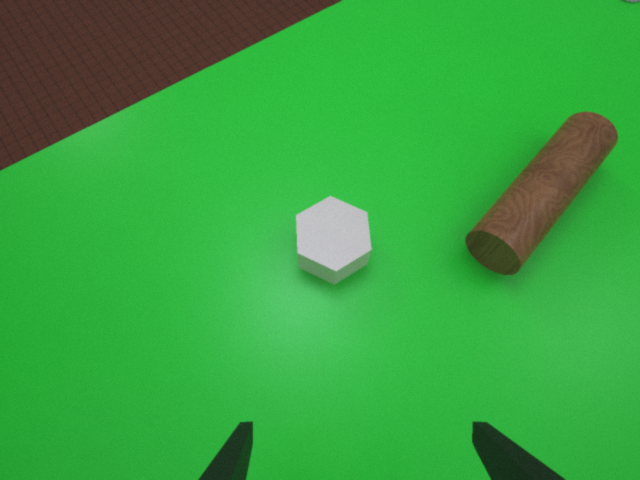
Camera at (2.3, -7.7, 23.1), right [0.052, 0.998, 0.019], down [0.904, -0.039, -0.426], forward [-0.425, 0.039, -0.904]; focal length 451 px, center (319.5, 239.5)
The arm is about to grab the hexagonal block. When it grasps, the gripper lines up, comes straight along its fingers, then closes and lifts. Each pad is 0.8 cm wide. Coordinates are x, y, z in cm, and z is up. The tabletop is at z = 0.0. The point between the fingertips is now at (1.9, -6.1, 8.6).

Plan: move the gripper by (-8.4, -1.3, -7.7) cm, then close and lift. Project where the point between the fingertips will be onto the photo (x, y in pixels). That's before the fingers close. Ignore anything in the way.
(308, 266)

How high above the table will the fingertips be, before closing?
0.9 cm

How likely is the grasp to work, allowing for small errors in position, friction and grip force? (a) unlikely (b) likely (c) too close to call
a

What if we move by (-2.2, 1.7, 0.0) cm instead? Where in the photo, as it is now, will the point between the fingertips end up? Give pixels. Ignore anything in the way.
(410, 352)

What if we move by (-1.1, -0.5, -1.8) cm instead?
(340, 400)
